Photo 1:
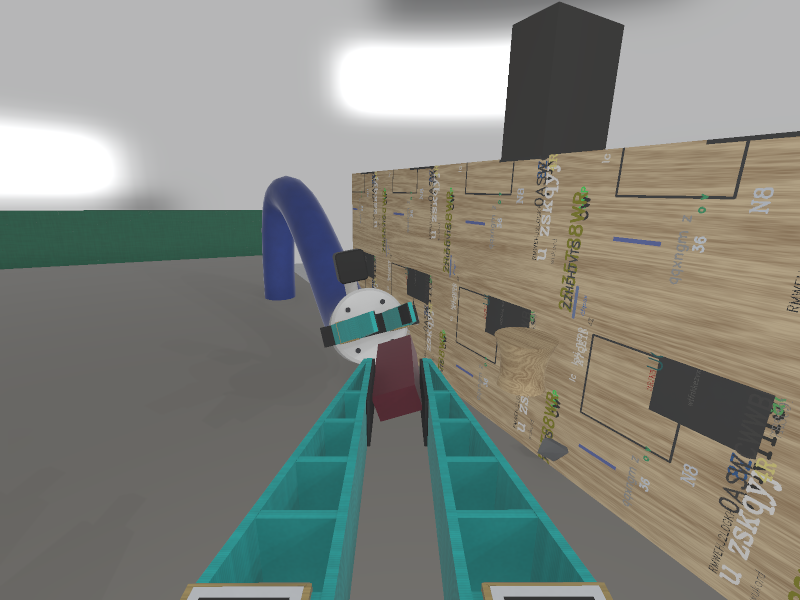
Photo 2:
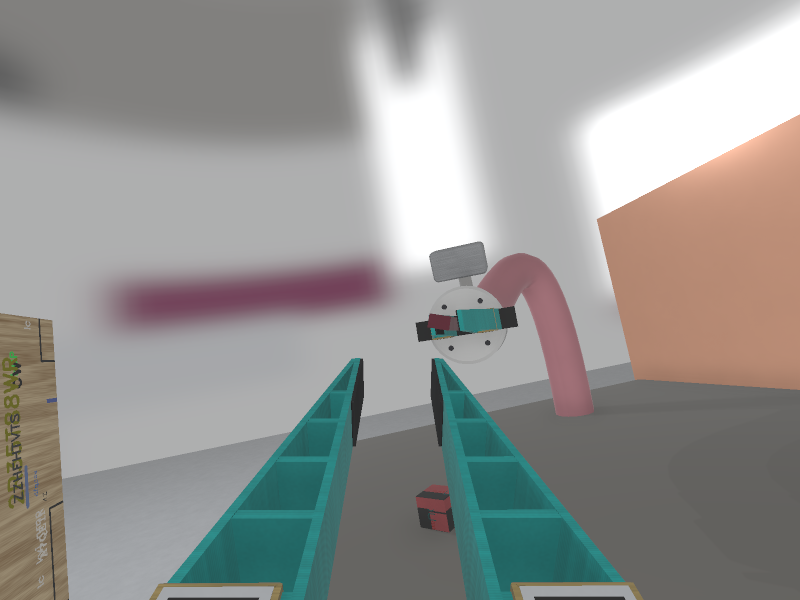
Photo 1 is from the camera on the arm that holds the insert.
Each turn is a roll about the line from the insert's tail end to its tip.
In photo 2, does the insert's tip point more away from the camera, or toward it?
toward

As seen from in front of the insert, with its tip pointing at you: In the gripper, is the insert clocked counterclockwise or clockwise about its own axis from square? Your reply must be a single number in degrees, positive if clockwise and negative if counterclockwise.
18

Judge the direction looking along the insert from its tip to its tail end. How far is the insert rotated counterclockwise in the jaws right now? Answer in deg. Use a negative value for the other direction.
-18

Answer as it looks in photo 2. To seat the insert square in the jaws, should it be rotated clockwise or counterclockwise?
counterclockwise
